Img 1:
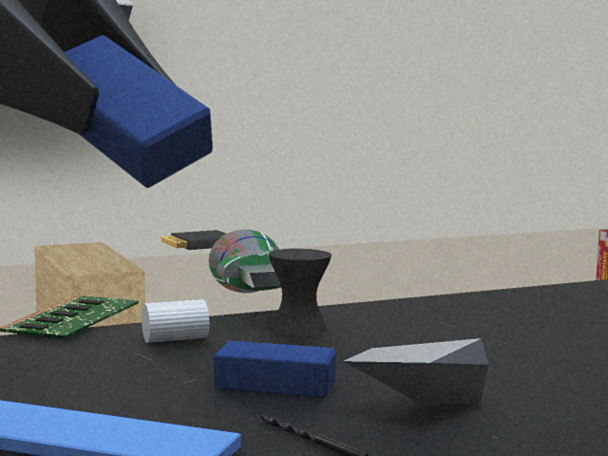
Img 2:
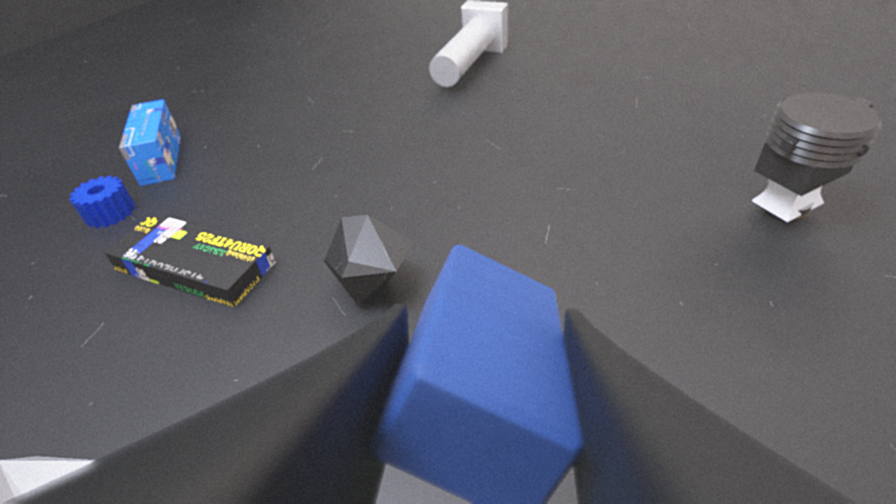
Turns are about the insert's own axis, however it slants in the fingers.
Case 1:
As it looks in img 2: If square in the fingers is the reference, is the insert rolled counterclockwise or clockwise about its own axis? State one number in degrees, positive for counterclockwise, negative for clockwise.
-26
